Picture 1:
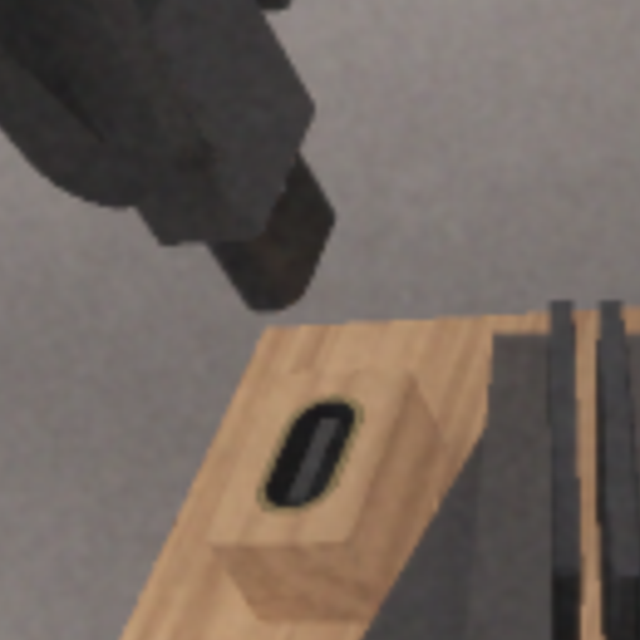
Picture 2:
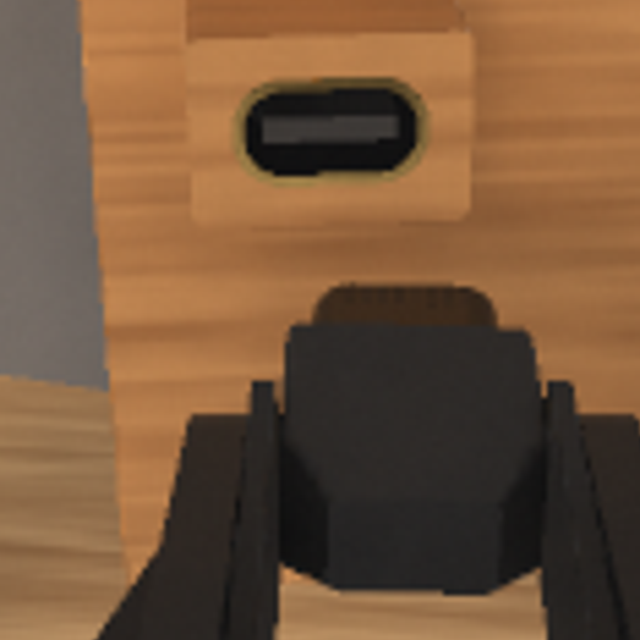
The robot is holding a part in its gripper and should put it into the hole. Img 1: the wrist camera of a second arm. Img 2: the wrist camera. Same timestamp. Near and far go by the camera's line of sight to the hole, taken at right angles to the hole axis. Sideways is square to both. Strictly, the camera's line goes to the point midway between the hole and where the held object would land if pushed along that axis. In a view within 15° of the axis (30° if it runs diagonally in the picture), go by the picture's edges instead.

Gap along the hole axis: 24.6 mm
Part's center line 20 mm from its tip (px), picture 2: [409, 446]
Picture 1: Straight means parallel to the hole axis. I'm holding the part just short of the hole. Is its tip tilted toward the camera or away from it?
Away from the camera.
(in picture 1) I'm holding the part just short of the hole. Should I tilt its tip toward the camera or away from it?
Toward the camera.
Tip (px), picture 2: [405, 324]
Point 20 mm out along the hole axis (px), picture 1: [237, 323]
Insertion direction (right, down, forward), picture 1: [0.29, 0.67, 0.68]
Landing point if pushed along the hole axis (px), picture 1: [377, 423]
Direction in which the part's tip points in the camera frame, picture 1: [0.33, 0.61, 0.72]
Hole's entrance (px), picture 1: [310, 453]
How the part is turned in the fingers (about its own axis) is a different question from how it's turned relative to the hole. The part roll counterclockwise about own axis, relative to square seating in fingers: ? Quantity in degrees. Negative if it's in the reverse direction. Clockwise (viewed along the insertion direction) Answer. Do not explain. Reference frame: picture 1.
-2
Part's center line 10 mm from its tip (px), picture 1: [247, 188]
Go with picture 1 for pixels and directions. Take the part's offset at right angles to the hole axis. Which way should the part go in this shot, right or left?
It should go left.
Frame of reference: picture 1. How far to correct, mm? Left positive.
8.0 mm
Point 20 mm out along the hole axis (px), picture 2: [348, 224]
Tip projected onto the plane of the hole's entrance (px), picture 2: [377, 202]
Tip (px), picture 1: [291, 258]
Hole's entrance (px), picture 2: [331, 132]
